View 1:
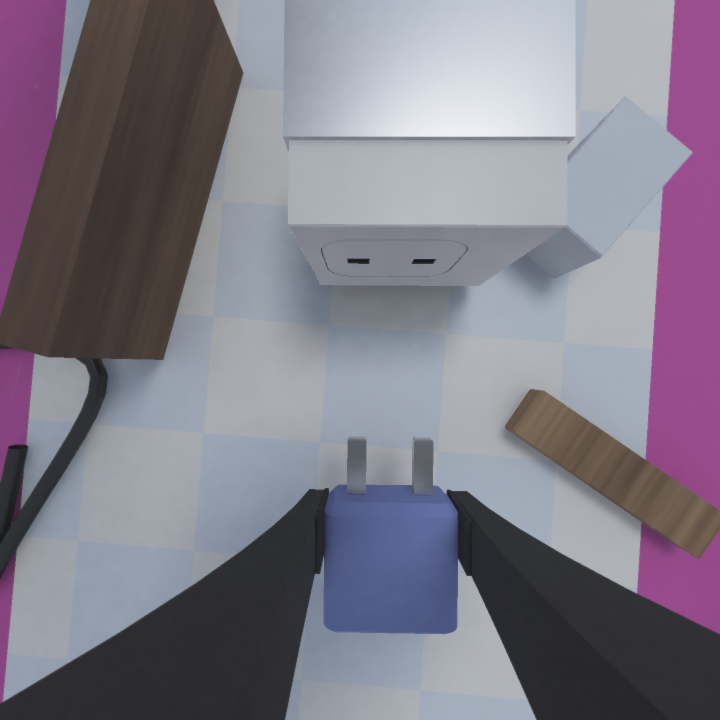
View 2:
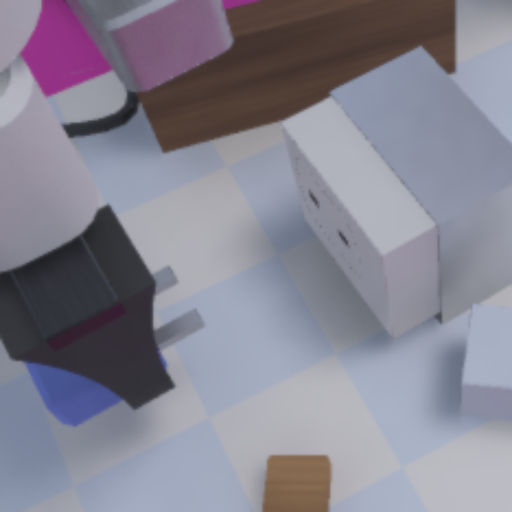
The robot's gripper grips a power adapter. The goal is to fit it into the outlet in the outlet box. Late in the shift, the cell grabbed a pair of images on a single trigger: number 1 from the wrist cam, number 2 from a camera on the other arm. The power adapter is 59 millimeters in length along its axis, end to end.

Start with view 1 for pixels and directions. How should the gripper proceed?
It's lined up and straight, so guide it straight in.
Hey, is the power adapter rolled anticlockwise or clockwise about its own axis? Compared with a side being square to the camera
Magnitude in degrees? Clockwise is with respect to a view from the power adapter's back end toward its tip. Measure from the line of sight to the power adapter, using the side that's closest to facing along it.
5° clockwise
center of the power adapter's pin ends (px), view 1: x=389, y=438
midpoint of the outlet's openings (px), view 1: x=391, y=261
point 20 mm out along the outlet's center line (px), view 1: x=390, y=320
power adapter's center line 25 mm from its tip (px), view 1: x=389, y=512
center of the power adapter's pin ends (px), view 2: x=187, y=295
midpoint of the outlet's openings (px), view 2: x=328, y=218
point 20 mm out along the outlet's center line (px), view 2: x=282, y=243
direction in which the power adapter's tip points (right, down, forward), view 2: [0.84, -0.50, 0.22]
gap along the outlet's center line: 60 mm
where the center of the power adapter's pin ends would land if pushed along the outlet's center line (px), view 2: x=328, y=218
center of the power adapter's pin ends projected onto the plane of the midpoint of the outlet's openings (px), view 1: x=391, y=261
